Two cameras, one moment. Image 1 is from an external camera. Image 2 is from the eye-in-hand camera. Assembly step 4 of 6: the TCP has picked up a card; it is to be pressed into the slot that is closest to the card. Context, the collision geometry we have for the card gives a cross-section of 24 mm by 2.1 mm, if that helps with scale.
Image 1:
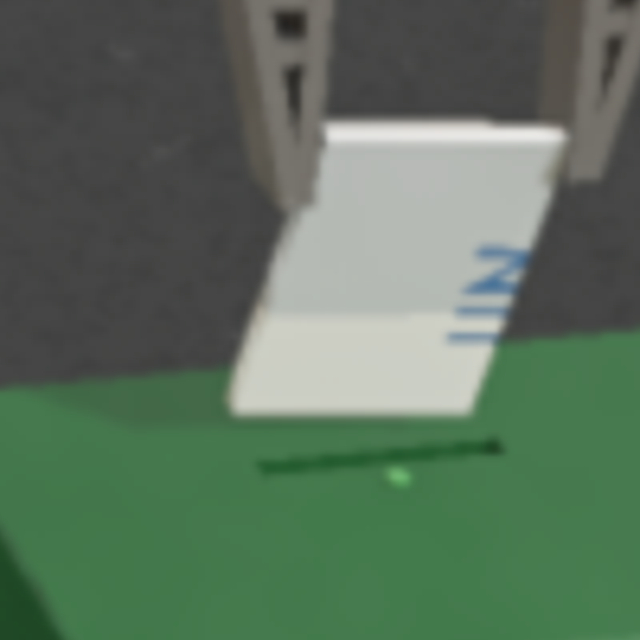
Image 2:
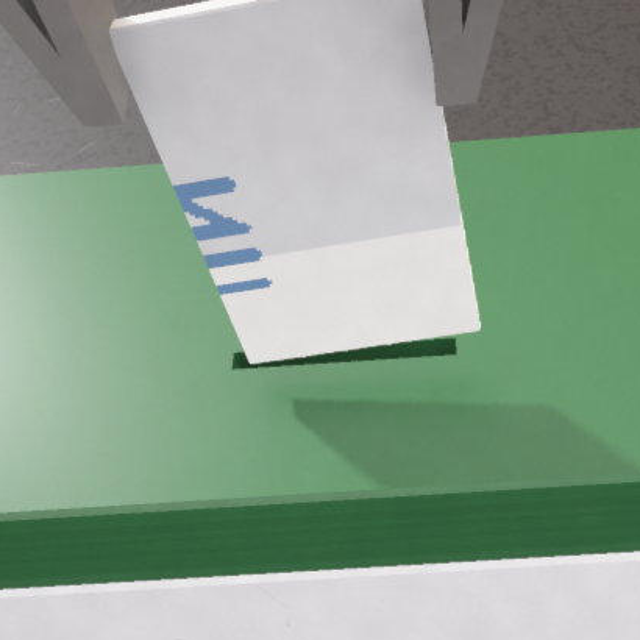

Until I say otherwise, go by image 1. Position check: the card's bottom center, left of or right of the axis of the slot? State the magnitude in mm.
Left, 3.7 mm

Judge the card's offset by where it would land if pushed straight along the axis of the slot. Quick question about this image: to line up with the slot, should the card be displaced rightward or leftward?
It should be displaced rightward.

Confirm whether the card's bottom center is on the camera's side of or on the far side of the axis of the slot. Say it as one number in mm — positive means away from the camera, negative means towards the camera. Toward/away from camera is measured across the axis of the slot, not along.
1.1

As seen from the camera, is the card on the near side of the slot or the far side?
far

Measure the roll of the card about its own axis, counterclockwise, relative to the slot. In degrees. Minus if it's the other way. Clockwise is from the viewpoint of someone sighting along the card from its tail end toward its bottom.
0

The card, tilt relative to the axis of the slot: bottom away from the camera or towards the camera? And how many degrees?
Away, 6°

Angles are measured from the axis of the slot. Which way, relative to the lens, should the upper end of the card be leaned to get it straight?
Away from the lens

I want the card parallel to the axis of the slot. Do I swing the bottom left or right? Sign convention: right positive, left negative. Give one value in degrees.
9

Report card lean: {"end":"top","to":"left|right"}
{"end":"top","to":"right"}
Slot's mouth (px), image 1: (381, 457)
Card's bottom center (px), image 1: (348, 406)
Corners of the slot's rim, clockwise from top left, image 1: (254, 462), (497, 439), (506, 452), (264, 475)
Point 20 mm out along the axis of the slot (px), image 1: (409, 269)
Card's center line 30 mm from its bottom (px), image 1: (439, 149)
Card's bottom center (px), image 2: (364, 342)
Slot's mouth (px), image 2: (344, 353)
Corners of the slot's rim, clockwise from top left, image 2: (233, 352), (455, 337), (456, 354), (231, 369)
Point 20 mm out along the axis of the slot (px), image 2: (305, 196)
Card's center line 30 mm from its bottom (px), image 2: (268, 24)
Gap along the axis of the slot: 4.3 mm
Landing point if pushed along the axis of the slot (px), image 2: (370, 370)
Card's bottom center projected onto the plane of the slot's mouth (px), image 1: (342, 445)
